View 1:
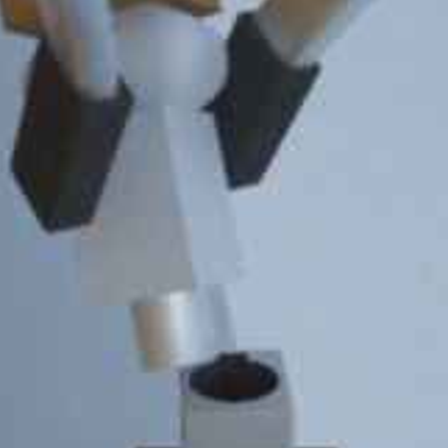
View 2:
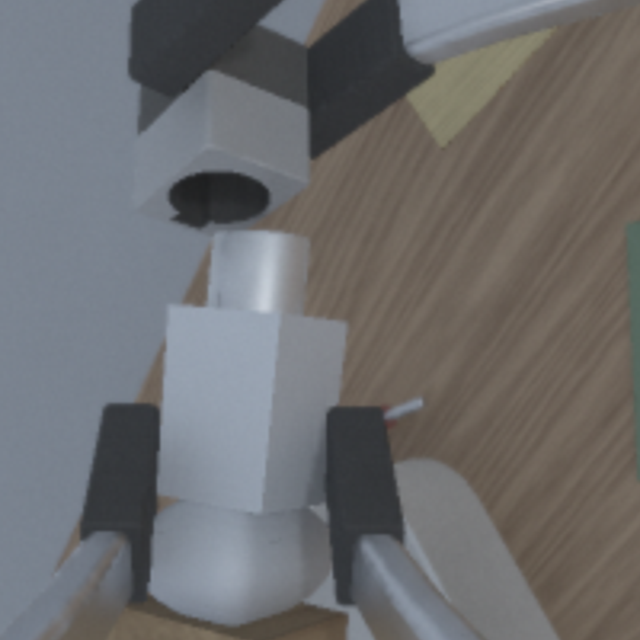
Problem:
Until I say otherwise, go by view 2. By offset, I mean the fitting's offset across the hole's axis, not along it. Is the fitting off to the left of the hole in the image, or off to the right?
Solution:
It's off to the right.

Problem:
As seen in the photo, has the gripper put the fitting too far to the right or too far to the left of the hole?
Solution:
It has put it too far to the right.

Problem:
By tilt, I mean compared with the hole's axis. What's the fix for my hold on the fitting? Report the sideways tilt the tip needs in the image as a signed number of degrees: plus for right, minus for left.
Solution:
-4.7°

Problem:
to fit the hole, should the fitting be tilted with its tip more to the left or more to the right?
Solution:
left

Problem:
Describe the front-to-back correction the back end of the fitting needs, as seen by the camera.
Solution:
Leaning toward the camera

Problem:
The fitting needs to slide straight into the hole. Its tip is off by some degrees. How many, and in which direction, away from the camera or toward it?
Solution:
23.3 degrees, toward the camera.

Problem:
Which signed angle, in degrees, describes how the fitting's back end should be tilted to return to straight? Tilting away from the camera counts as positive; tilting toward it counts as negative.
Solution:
-23.3°

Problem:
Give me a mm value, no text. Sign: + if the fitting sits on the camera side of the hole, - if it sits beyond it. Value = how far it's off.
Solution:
-5.4

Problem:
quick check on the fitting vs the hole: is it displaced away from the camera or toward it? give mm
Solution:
away from the camera, 5.4 mm
